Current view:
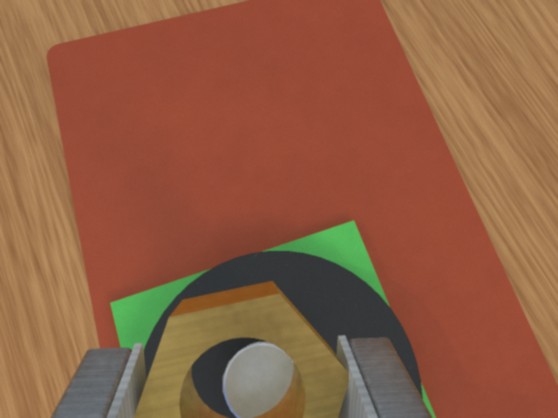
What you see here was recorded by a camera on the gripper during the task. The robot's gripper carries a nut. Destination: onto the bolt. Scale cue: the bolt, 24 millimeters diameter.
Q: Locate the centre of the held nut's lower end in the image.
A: (242, 367)
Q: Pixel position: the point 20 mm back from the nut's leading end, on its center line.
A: (243, 400)
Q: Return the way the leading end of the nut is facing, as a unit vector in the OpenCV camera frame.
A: [-0.09, 0.04, 1.00]
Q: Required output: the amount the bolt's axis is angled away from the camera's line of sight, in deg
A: 5°
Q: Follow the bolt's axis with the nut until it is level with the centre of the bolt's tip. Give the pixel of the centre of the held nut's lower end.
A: (247, 362)
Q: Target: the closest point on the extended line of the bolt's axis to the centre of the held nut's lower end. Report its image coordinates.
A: (261, 393)
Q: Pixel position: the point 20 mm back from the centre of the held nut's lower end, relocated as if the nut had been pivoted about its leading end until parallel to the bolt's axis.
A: (237, 372)
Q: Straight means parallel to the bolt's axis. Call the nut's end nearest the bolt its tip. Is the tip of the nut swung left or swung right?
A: It's swung left.
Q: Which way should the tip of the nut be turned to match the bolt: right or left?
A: Right
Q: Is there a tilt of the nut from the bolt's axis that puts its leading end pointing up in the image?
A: Yes
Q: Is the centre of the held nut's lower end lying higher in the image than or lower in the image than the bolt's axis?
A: Higher
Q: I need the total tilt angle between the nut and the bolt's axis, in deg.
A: 15°
